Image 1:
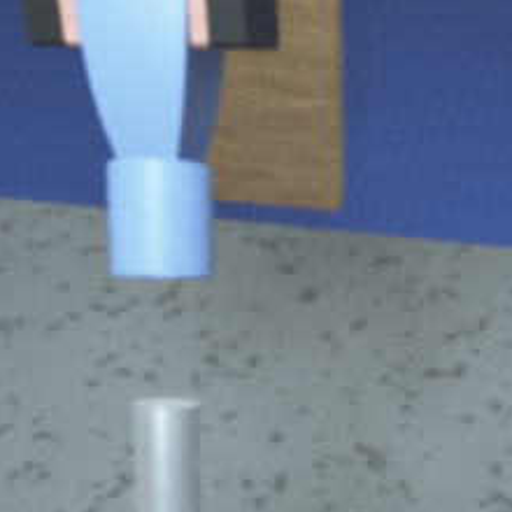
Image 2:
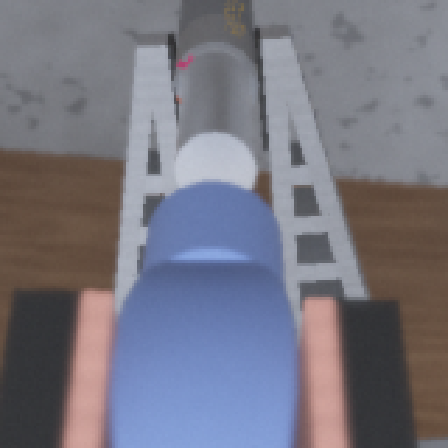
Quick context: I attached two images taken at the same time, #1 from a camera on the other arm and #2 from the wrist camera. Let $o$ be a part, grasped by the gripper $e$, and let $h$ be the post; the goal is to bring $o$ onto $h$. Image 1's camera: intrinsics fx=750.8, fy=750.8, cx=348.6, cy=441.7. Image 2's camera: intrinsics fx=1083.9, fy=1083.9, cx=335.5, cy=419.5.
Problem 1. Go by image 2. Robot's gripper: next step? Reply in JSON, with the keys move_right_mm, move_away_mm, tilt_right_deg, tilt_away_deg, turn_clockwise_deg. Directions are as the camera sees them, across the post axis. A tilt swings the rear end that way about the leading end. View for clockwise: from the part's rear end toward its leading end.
{"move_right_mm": 0.0, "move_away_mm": 0.0, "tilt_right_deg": 1, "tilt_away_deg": 0, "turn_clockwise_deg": 0}
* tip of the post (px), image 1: (165, 403)
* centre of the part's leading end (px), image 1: (164, 277)
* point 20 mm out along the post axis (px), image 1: (163, 247)
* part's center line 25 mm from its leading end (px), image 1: (158, 65)
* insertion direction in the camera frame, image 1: [-0.04, 0.98, 0.21]
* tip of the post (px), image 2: (215, 170)
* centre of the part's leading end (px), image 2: (214, 241)
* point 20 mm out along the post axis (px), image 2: (214, 261)
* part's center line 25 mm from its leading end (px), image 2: (209, 395)
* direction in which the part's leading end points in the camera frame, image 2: [-0.07, -0.60, 0.80]
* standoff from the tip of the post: 16.2 mm
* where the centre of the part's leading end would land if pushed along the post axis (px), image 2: (215, 170)
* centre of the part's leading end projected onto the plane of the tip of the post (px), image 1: (166, 403)
